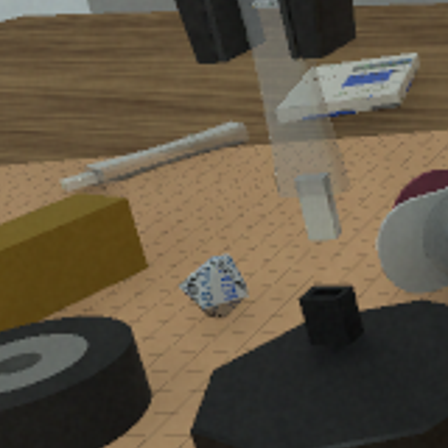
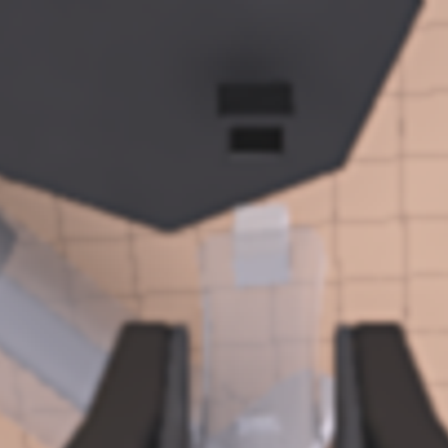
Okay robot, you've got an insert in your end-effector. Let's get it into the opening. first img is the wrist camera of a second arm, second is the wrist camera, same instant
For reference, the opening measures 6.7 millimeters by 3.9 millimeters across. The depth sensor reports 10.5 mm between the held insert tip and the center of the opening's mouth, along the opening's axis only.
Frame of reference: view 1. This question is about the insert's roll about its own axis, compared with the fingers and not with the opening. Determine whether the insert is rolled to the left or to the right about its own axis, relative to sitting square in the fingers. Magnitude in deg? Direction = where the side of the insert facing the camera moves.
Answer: Right, 6.7°

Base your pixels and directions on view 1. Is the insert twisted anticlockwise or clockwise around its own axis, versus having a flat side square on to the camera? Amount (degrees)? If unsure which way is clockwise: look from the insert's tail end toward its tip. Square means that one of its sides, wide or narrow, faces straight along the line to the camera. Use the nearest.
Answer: Can't tell exactly from this view: probably between 46.0° clockwise and 3.0° clockwise. I'd look again from closer, or from another side.

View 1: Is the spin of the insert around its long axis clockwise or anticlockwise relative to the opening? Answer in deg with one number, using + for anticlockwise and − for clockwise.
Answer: 6.7

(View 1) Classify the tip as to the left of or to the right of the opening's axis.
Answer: Right

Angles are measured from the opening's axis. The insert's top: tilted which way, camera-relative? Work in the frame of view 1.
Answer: Toward the camera.

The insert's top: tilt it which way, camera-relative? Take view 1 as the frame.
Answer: Away from the camera.

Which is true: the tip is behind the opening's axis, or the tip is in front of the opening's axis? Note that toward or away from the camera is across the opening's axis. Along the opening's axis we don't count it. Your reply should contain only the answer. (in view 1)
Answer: Behind

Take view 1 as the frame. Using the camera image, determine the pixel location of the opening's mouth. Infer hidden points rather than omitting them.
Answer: (326, 291)

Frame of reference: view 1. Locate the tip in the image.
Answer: (325, 237)

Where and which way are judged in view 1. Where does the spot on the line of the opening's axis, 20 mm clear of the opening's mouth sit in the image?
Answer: (304, 204)

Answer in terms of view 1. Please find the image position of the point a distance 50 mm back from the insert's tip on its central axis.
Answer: (271, 8)

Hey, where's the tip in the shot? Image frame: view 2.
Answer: (261, 218)

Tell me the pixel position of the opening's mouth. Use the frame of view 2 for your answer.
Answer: (256, 141)

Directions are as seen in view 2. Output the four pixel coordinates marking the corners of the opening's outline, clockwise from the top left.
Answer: (230, 127), (283, 127), (282, 154), (231, 155)

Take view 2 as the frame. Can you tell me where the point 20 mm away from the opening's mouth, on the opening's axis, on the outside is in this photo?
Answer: (261, 213)

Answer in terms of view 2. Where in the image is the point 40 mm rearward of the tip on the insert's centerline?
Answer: (261, 390)

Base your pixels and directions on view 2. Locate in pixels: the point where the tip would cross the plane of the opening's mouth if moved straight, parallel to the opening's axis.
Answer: (259, 181)

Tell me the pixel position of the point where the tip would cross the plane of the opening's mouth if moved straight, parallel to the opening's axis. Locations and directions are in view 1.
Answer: (336, 281)
